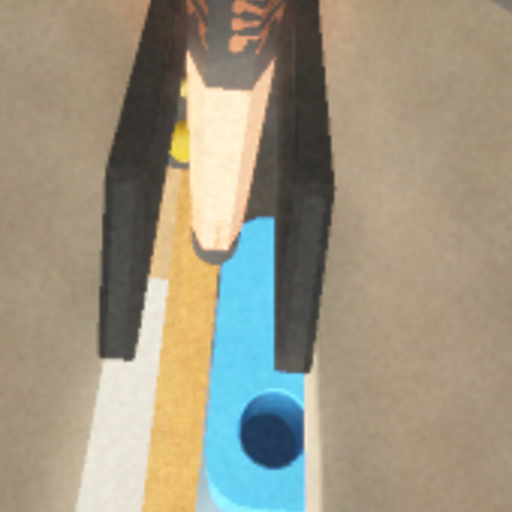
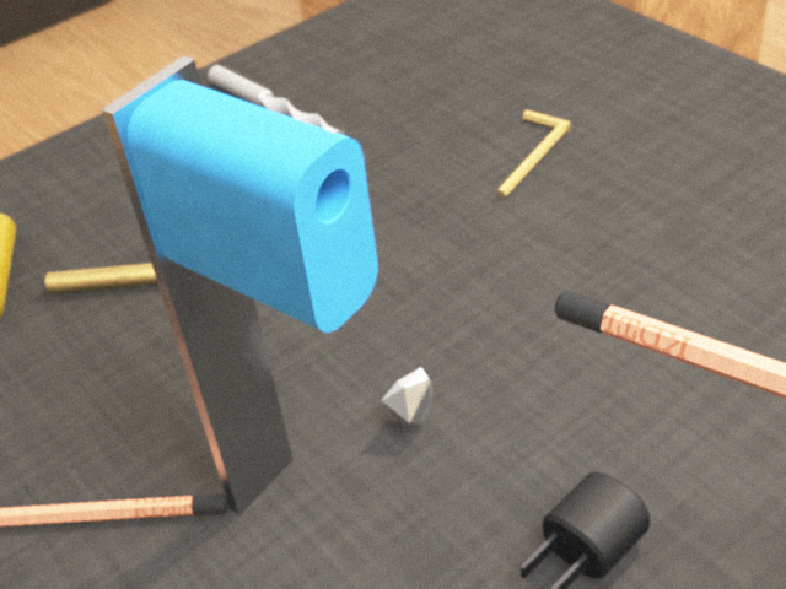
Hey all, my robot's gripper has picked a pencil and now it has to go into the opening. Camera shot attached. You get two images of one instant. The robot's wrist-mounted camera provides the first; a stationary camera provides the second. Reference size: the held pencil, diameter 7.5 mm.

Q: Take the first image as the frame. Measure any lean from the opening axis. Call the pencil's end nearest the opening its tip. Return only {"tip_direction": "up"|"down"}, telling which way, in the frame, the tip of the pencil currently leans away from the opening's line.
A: {"tip_direction": "up"}

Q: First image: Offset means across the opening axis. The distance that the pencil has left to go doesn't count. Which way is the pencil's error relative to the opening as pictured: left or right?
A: Left

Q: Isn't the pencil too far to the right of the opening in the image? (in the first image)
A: No

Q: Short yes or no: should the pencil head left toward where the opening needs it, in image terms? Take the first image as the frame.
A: No

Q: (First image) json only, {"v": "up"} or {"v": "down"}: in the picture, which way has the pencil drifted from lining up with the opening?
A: {"v": "up"}

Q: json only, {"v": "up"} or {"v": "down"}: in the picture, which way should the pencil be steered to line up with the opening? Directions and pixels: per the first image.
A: {"v": "down"}
